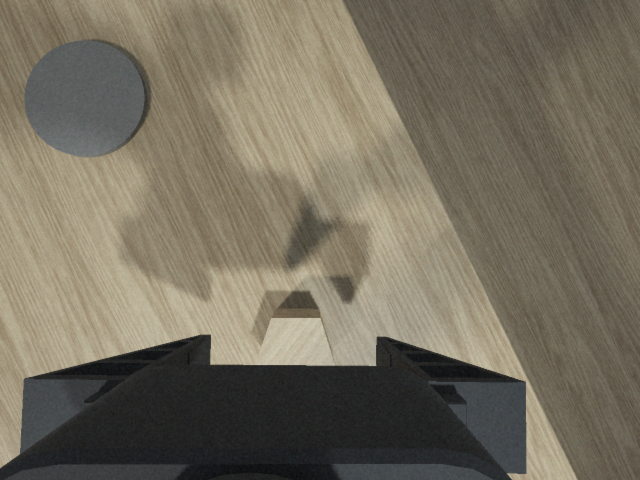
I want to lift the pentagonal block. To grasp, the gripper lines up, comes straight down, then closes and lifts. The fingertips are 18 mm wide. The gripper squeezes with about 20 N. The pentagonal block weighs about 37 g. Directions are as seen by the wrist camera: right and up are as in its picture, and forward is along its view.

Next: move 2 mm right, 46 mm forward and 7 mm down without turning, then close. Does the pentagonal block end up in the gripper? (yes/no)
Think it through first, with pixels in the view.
Open fingertips: (237, 333) and (366, 335)
Their height above the table: 8 mm
Way in: clear.
The fingers overlap it by 21 mm from their tips.
Width at the pads: 51 mm
Once gripped, the pads press on it about 20° from head-on.
Weight: about 37 g
Center of mass: (296, 344), 6 mm horizontally from the middle of where it's gripped
The pads can hold that.
Answer: yes

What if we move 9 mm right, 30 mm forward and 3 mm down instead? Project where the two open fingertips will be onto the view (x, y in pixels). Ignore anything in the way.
(240, 336) and (380, 338)

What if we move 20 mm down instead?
(210, 382) and (376, 383)
